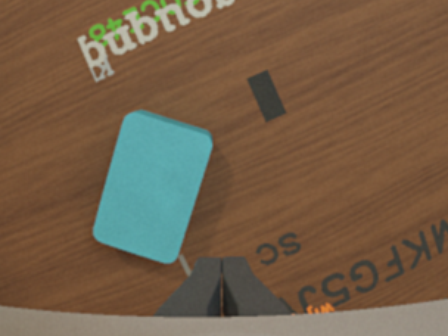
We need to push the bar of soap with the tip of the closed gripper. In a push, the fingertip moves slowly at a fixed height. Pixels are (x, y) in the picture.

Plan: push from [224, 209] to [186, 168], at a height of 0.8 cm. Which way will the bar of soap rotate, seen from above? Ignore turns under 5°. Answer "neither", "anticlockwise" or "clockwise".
anticlockwise
